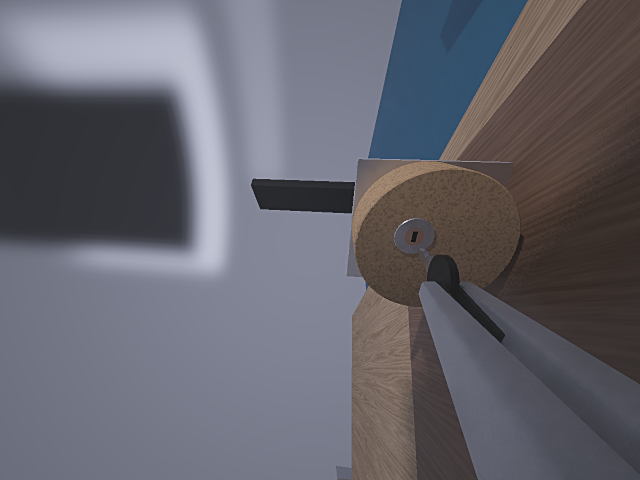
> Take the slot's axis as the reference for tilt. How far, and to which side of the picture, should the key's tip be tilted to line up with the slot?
2° to the left
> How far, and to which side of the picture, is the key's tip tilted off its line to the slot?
2° to the right
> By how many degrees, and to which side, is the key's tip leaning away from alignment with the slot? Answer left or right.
2 degrees, right
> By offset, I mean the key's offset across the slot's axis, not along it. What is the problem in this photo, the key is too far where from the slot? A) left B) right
A
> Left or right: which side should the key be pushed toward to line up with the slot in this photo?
right
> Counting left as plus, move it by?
-1 mm
